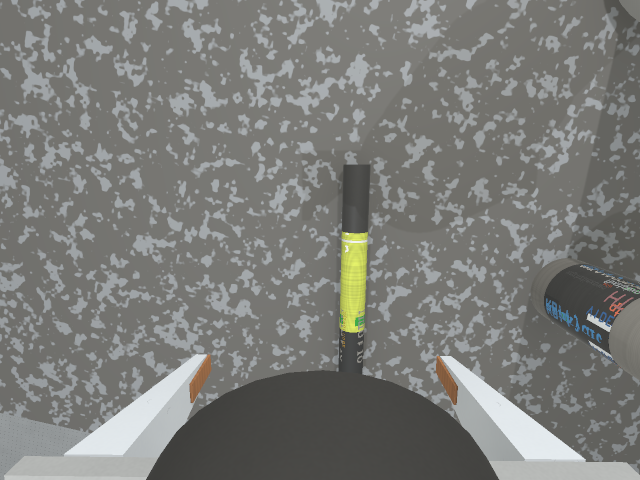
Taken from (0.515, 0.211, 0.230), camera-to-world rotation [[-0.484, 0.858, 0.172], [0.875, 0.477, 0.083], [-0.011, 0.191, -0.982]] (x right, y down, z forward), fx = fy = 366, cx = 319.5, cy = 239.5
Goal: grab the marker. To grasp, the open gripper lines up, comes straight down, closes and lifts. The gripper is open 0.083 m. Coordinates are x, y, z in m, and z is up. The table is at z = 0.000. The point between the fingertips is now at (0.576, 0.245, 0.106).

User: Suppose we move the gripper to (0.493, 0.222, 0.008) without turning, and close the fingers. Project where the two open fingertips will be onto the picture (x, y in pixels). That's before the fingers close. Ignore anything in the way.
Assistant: (287, 145) and (428, 145)

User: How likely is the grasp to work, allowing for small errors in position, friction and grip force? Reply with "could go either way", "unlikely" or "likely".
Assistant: unlikely

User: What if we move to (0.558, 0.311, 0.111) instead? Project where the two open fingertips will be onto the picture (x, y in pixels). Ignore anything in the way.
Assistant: (392, 409) and (622, 411)

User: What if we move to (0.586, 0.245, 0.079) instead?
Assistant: (219, 348) and (405, 349)

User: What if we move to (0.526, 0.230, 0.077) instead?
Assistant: (250, 214) and (448, 215)

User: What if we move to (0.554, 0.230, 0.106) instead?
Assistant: (200, 293) and (433, 294)

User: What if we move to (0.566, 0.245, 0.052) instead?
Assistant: (251, 291) and (414, 292)

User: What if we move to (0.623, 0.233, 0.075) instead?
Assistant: (166, 395) and (341, 396)
